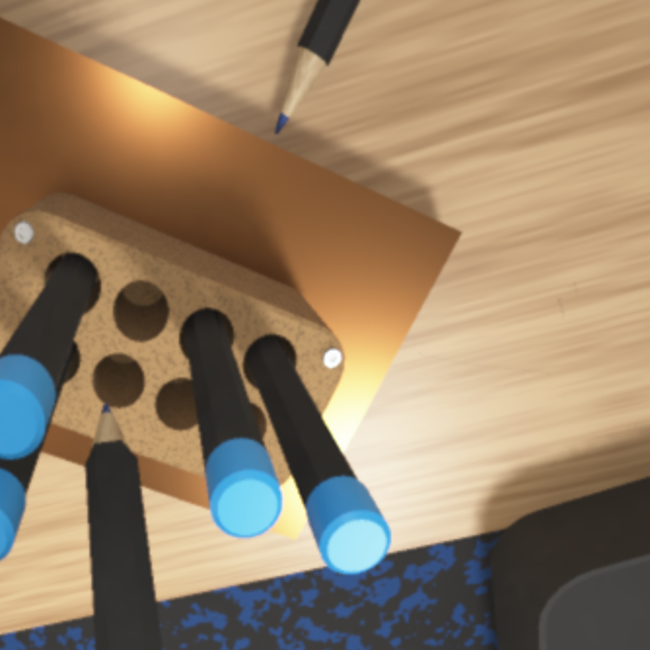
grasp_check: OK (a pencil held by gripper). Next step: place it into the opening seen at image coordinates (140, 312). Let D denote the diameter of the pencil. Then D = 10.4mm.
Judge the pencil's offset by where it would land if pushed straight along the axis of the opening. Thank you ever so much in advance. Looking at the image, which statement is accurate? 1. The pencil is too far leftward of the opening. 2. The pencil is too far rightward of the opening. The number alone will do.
1
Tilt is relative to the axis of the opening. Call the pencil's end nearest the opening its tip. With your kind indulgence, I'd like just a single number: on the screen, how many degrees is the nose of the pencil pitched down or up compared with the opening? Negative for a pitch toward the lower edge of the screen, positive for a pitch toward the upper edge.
+15°
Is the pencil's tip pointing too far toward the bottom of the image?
No
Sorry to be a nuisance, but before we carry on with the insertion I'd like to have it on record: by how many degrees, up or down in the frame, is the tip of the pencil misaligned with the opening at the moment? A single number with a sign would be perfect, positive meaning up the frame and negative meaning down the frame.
+15°
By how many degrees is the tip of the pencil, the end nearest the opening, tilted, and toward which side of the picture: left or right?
6° to the left
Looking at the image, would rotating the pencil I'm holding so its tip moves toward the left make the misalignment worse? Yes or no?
Yes
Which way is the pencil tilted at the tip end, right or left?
Left
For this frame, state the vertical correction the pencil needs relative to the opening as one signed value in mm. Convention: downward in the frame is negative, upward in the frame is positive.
+10 mm
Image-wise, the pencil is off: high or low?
Low
